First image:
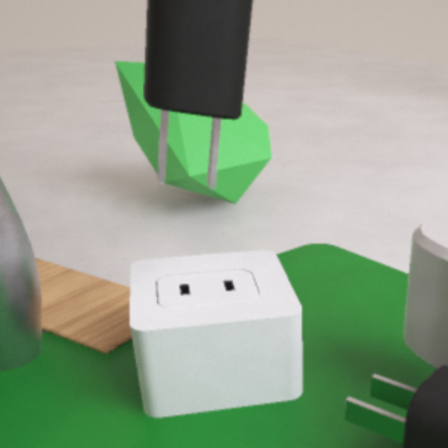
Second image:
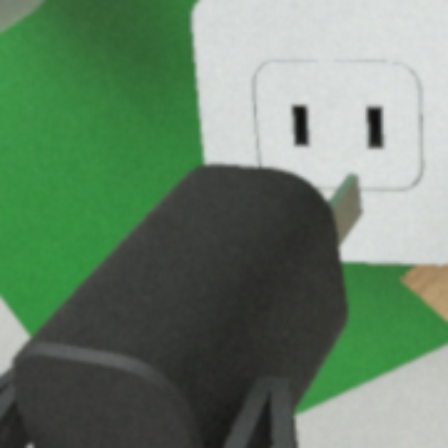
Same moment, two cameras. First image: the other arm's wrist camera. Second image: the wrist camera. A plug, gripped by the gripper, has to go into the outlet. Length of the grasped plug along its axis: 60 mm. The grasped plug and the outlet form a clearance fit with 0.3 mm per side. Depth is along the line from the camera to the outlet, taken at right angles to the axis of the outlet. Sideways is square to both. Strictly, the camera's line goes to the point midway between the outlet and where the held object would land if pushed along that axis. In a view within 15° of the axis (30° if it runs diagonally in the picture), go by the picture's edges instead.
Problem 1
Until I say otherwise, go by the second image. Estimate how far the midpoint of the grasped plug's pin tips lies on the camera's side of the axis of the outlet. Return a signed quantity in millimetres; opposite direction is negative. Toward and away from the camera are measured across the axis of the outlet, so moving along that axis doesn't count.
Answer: 3.8
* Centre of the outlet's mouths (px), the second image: (337, 126)
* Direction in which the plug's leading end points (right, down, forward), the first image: [-0.16, 0.90, 0.41]
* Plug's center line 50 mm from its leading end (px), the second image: (151, 403)
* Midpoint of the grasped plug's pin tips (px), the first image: (186, 184)
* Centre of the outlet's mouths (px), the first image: (207, 287)
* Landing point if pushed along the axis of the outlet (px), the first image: (196, 292)
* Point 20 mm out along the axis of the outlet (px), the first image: (201, 220)
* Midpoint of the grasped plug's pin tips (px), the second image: (315, 188)
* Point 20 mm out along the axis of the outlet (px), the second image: (311, 174)
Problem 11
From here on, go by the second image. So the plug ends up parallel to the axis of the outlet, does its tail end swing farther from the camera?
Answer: No
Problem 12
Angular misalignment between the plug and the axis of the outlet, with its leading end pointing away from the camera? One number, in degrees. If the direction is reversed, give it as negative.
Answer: -9
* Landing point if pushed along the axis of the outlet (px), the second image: (355, 112)
